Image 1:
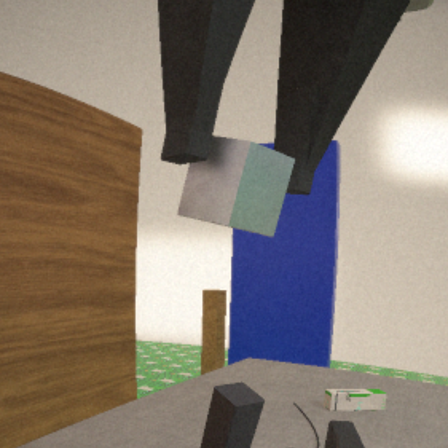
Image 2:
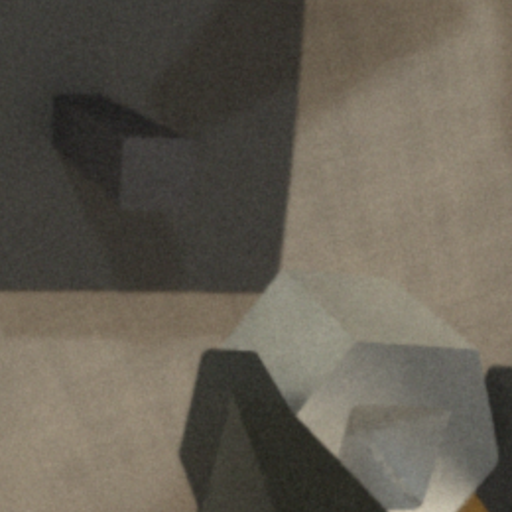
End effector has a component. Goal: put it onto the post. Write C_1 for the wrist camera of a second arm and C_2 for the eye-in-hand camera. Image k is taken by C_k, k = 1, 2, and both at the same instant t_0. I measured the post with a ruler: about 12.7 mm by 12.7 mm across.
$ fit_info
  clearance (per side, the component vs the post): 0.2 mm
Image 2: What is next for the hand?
Swing the component's rear end 3 degrees to the right, pivoting on its leading end. Roll it 2 degrees anticlockwise, as seen from its rear end. Shift the component 8.9 mm to the left and 15.5 mm toward the top of the picture. Then slide it straight on.
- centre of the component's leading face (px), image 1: (223, 224)
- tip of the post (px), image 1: (239, 393)
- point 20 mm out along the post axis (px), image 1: (254, 337)
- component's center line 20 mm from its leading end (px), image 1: (240, 160)
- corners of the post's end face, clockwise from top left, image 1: (213, 386), (242, 381), (266, 400), (236, 406)
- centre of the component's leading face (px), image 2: (315, 371)
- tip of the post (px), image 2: (157, 174)
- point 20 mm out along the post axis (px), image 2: (193, 200)
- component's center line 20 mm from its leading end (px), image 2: (375, 443)
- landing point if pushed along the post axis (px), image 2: (198, 262)
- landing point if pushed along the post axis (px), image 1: (191, 374)
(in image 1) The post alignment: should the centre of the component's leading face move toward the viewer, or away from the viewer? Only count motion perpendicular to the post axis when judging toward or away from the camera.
toward
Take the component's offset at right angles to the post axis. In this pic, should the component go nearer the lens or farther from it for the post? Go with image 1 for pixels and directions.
Nearer
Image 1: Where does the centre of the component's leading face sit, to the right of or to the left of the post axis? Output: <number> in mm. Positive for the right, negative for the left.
-16.9
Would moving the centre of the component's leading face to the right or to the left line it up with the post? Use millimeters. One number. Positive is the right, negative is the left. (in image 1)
16.9
